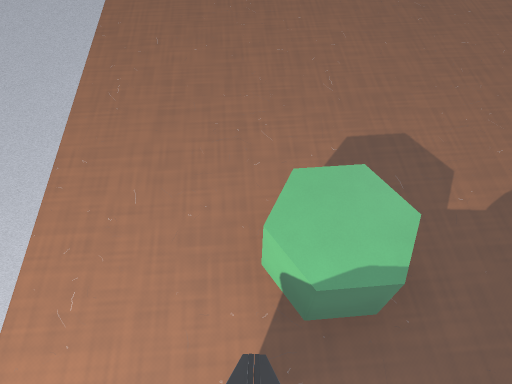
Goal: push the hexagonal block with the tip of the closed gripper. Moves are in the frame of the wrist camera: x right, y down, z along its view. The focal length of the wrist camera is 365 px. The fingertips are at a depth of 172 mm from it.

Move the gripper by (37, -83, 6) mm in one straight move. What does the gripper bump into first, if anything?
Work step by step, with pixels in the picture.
Path of the gripper's tip: (253, 370) to (329, 193)
Height above the table: 10 mm to 54 mm
After 39 mm, a finger hits the hexagonal block at (298, 277).
Answer: The hexagonal block

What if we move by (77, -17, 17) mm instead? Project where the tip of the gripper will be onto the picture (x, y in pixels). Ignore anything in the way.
(403, 320)

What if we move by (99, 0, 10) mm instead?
(453, 360)
